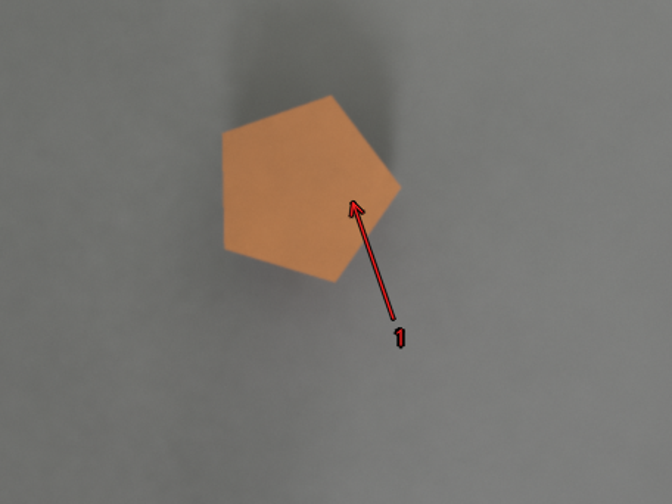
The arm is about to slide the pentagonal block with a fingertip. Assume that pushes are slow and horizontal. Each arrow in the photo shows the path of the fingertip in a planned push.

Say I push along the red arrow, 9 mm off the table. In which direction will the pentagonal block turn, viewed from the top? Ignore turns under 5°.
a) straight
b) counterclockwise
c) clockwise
b

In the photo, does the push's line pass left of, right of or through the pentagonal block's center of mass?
Right of it

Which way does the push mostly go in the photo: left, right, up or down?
up

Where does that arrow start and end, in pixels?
From (393, 318) to (353, 203)
